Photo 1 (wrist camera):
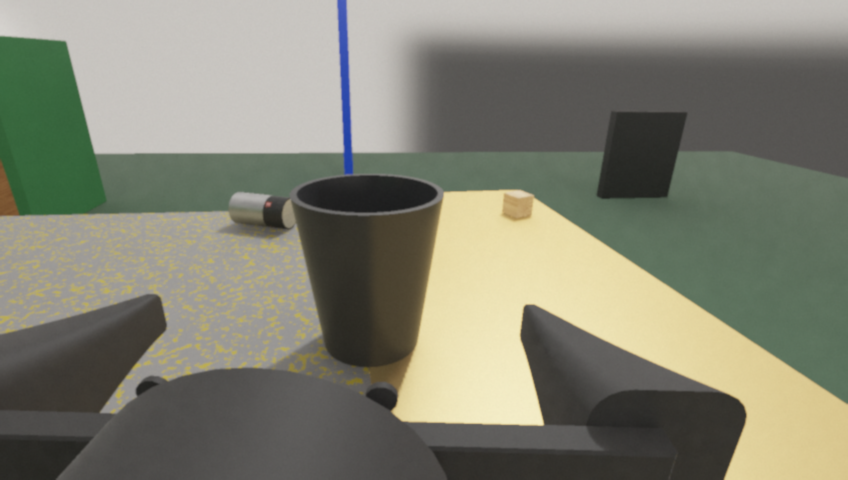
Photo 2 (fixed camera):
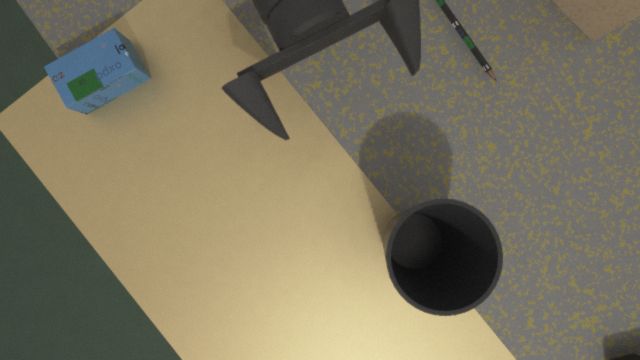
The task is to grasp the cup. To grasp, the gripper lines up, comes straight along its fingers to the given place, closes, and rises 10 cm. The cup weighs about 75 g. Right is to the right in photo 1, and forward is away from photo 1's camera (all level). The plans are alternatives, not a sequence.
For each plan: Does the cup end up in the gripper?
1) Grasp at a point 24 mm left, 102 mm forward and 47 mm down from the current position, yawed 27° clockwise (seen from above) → No.
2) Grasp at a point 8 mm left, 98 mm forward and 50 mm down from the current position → No.
